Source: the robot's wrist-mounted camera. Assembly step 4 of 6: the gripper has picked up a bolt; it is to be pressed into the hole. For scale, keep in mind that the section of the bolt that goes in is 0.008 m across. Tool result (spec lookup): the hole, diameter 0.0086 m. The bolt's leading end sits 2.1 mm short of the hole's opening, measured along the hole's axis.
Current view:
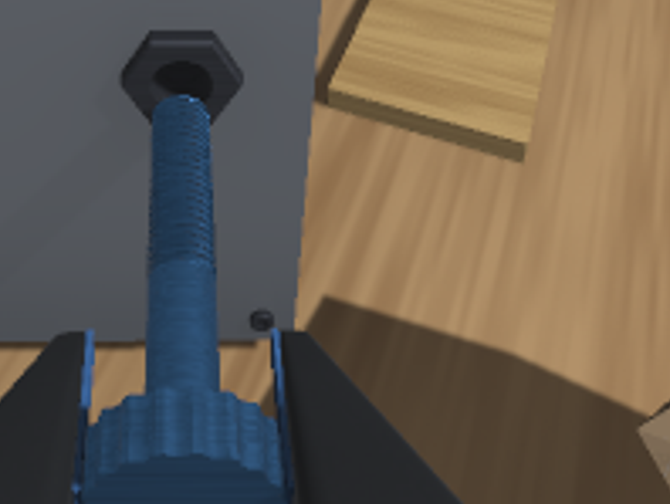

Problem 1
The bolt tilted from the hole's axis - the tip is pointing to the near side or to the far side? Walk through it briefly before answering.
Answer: Tip at (180,115)
30 mm back along its center line: (182,311)
If it were straight, that would be at (181,304)
The difference has a component of 6.9 px to the far side
At about 6.1 px/mm, that's 6.9 / 6.1 = 1.1 mm
Its tail end leans asin(1.1 / 30) = 2° that way, so its tip points to the near side
=> Near side
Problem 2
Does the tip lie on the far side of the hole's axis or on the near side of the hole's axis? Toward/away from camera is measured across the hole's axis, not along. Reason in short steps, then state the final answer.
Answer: Tip at (180,115), hole at (181,86)
Gap along the axis ≈ 2.1 mm
Pushed straight in, it lands at (180,104)
Its miss has a component of 18.7 px to the far side
Scale that way ≈ 5.64 px/mm
Offset = 18.7 / 5.64 = 3.3 mm
=> Far side
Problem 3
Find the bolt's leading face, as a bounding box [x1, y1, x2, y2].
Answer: [152, 94, 208, 135]
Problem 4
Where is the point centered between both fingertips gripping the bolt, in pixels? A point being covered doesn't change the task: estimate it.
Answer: (182,341)
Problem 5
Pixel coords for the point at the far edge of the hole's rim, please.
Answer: (181,110)
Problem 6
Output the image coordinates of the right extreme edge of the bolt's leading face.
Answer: (208,115)
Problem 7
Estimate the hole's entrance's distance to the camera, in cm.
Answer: 13.7 cm
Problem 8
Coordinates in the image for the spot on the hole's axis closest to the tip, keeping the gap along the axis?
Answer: (181,96)
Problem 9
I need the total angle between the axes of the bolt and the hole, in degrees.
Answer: 2 degrees
